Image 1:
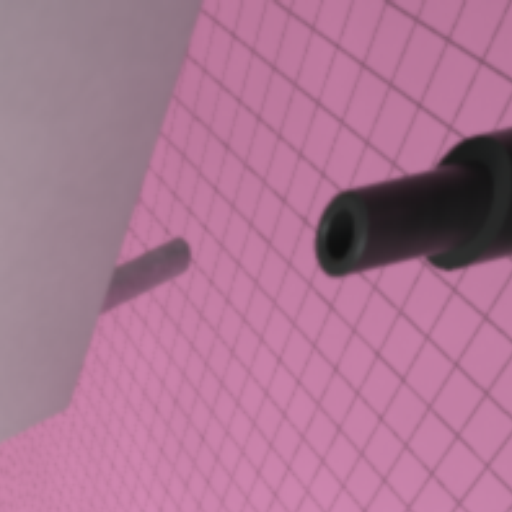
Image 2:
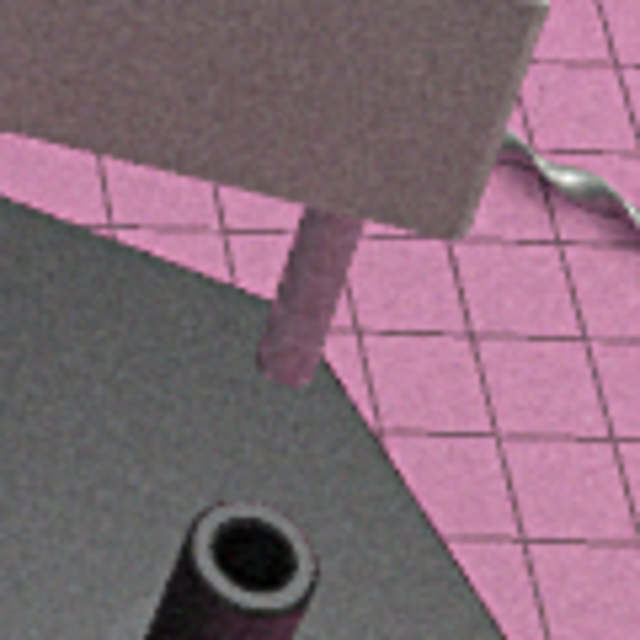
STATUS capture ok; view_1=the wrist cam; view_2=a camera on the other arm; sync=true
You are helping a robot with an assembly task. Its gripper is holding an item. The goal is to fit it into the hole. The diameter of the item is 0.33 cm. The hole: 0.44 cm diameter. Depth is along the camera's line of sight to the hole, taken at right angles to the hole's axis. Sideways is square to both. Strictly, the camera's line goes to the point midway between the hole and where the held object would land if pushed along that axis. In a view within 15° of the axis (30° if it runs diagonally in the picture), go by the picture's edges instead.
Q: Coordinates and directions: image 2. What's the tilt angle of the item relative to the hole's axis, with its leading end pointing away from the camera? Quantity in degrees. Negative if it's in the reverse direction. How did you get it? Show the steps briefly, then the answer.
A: If it were straight, the item would be seen about 37° from end-on
It's seen about 51° from end-on
Its back end leans 51 - 37 = 14° farther from the camera, so its leading end points closer to the camera
Final answer: -14

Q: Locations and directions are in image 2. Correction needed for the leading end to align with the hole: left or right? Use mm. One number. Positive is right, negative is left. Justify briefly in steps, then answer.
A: Leading end at (283, 368), hole at (253, 555)
Gap along the axis ≈ 18.2 mm
Pushed straight in, it lands at (209, 543)
Its miss has a component of 44.9 px left
Scale that way ≈ 18.26 px/mm
Offset = 44.9 / 18.26 = 2.5 mm
Final answer: +2.5
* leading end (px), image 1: (182, 254)
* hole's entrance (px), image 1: (336, 236)
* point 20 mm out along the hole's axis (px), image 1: (156, 279)
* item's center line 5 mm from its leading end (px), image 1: (140, 274)
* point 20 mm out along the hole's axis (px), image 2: (337, 363)
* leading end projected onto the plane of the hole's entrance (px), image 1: (351, 213)
